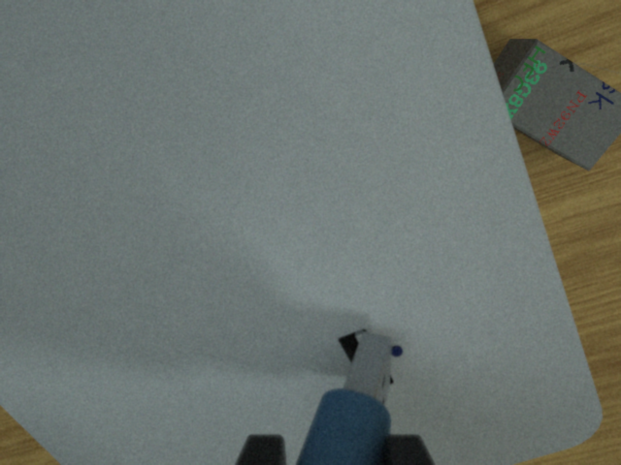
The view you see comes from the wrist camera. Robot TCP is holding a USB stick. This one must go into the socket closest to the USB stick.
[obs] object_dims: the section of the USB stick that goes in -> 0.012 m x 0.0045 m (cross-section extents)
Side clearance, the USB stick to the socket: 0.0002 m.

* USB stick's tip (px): x=376, y=359
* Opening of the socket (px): x=366, y=361
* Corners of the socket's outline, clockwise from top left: x=336, y=338, x=364, y=327, x=394, y=382, x=368, y=392
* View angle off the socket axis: 41°
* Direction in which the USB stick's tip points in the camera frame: [0.34, -0.54, 0.77]
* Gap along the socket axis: 2 mm
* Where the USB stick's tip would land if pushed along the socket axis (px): x=375, y=352
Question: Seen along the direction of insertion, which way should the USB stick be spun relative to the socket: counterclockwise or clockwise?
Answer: It should be spun counterclockwise.
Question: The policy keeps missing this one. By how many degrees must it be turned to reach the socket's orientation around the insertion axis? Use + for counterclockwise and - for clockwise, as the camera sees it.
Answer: 25°
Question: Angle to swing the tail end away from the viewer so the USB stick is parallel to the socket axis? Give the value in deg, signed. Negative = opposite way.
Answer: -8
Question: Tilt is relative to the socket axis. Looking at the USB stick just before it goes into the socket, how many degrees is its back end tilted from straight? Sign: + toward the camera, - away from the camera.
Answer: -8°
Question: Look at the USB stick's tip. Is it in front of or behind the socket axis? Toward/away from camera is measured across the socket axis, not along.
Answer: In front
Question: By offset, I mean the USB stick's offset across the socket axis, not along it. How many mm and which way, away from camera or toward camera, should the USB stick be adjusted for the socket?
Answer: 2 mm away from the camera.
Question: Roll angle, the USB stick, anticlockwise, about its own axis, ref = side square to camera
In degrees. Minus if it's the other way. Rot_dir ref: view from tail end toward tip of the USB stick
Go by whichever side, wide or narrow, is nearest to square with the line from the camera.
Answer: 10
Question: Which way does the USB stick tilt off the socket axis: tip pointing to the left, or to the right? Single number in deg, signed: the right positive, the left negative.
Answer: 20
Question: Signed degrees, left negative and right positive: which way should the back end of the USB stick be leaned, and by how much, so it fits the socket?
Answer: +20°
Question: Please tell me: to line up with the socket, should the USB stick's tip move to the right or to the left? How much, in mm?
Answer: Left, 2 mm
